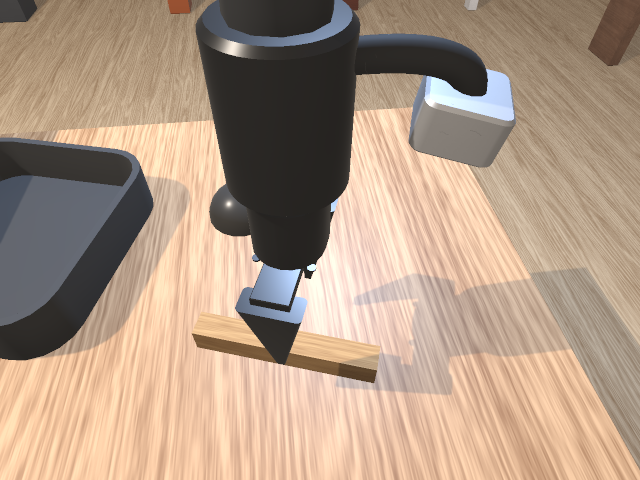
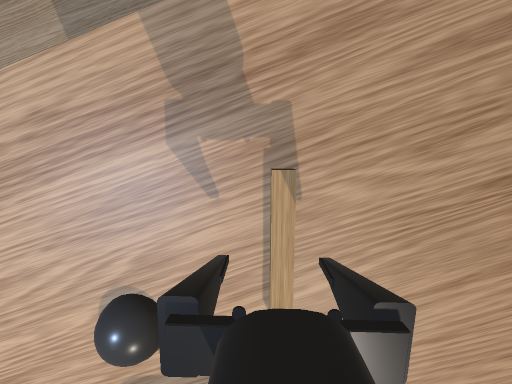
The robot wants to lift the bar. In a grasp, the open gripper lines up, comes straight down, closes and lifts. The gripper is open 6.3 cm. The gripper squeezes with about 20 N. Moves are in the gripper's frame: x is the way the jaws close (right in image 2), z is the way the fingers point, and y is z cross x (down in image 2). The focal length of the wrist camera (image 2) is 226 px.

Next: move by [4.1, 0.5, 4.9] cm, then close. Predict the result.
A finger hits the bar on the way in.

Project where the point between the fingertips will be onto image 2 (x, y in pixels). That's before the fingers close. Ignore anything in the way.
[315, 241]
